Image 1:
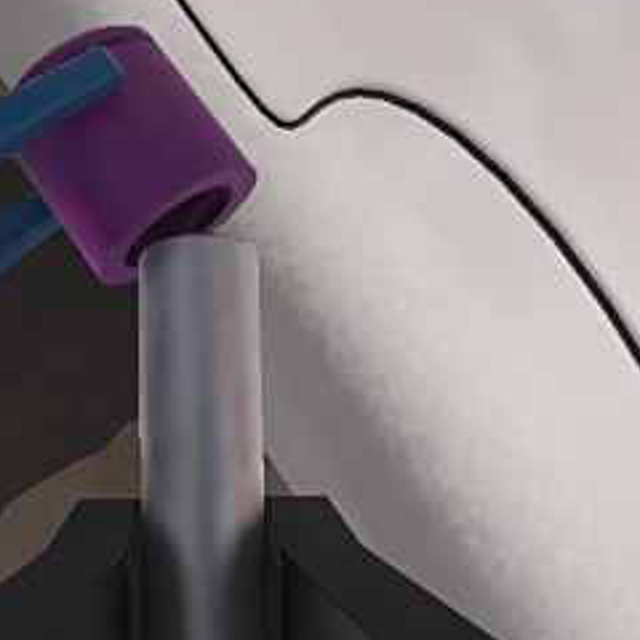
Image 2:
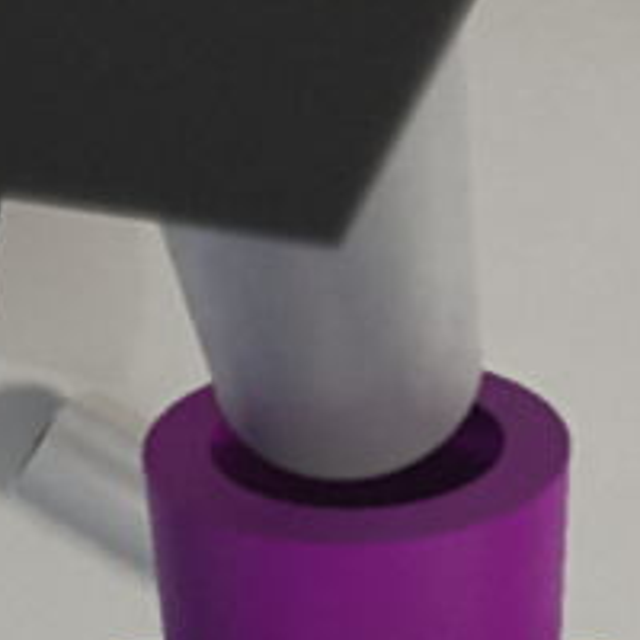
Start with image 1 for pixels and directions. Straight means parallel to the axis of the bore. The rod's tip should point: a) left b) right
a
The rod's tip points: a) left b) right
b
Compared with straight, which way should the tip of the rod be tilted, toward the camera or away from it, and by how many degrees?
Toward the camera, 11°
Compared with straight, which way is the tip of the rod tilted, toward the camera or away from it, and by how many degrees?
Away from the camera, 11°
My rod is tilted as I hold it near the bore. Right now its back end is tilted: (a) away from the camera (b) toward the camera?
b
